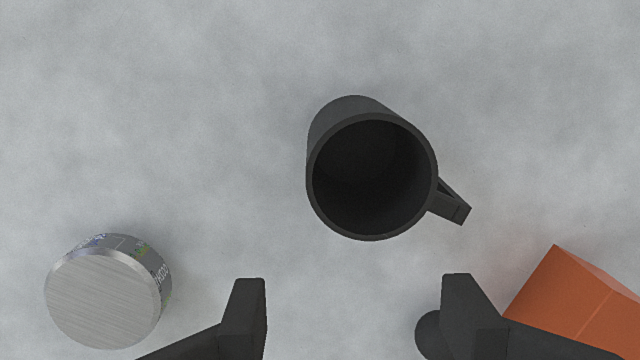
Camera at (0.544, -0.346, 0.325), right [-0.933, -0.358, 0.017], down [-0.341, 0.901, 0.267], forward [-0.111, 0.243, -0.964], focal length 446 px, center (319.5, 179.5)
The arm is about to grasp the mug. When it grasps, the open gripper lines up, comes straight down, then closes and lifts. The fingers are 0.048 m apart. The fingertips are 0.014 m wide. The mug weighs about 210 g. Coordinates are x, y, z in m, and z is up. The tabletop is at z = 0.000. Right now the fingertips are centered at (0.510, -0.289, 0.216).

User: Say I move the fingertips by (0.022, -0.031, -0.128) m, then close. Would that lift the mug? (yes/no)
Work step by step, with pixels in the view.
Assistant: Open fingertips: (270, 114) and (361, 112)
Their height above the table: 0.088 m
Way in: a finger hits the mug at (367, 112).
Answer: no

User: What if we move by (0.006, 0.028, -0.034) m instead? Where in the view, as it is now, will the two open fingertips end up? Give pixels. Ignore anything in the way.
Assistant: (233, 312) and (365, 309)

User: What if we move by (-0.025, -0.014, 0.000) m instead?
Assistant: (367, 290) and (542, 286)

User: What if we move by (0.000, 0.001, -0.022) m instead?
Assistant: (272, 270) and (420, 266)

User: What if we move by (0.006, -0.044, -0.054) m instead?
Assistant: (303, 120) and (434, 117)

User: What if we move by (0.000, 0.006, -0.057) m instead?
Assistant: (275, 240) and (395, 237)

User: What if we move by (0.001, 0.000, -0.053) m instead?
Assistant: (277, 231) and (400, 228)

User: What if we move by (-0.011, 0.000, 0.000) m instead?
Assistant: (302, 316) and (474, 312)
